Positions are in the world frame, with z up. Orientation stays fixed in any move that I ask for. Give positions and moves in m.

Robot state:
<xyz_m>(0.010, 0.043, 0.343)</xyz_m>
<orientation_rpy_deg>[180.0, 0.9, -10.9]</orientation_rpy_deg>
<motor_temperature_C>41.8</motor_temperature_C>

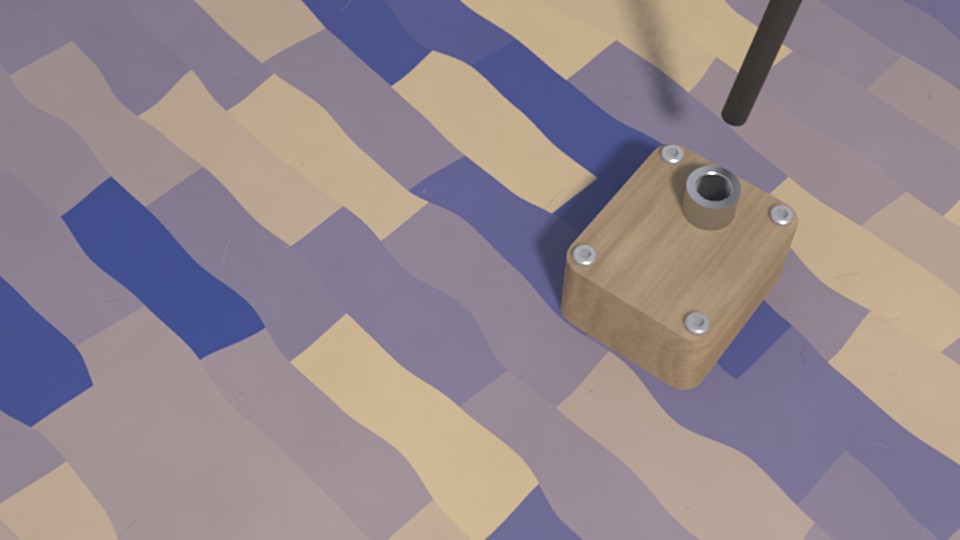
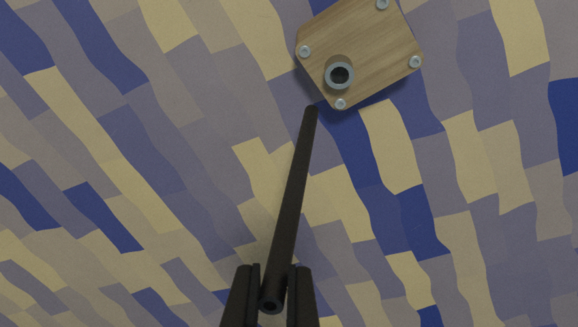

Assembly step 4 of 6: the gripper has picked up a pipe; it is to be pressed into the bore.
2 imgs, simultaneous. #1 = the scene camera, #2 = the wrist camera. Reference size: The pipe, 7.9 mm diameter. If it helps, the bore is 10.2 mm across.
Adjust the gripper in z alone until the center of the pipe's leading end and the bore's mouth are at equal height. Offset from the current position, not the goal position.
(0.000, 0.000, -0.005)
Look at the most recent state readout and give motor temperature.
41.8 C
